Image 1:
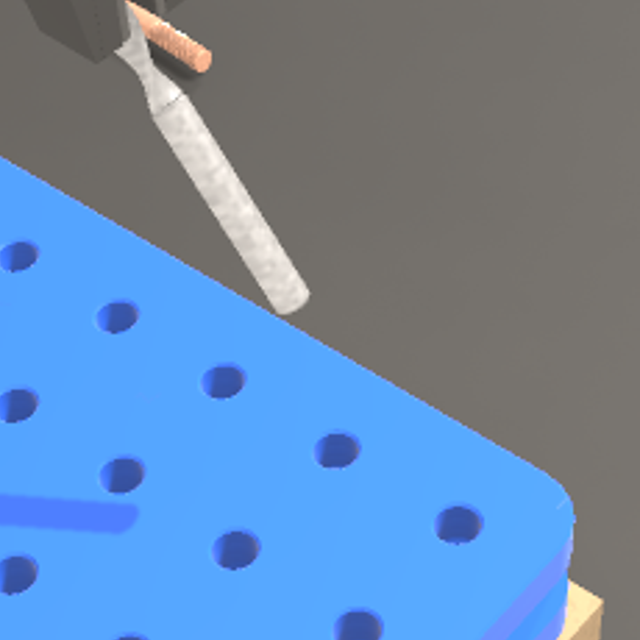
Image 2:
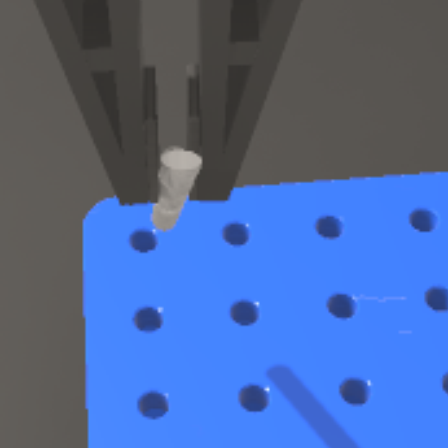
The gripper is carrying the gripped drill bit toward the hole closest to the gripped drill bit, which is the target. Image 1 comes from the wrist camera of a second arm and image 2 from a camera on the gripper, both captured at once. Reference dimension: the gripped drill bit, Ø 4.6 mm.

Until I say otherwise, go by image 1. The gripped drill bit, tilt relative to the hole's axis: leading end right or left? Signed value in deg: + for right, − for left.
25
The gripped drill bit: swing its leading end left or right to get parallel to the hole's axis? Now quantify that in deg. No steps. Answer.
left, 25°
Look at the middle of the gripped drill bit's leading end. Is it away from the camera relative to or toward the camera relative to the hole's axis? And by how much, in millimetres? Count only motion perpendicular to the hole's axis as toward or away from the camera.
toward, 2.7 mm
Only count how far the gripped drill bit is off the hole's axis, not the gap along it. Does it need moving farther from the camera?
Yes.
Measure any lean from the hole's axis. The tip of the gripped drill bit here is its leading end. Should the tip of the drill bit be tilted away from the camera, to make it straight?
Yes
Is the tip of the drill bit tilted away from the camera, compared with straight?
No
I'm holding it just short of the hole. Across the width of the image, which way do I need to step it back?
To the right.
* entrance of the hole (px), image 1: (335, 449)
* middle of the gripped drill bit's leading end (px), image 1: (295, 305)
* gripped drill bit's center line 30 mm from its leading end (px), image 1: (158, 90)
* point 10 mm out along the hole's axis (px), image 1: (330, 401)
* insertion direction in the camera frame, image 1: [0.08, 0.55, 0.83]
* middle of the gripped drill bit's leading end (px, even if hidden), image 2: (164, 218)
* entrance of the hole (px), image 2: (148, 318)
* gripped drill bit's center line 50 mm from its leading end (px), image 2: (176, 177)
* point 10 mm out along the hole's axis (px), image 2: (146, 290)
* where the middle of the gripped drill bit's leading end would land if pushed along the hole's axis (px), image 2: (168, 318)
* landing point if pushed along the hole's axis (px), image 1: (314, 467)
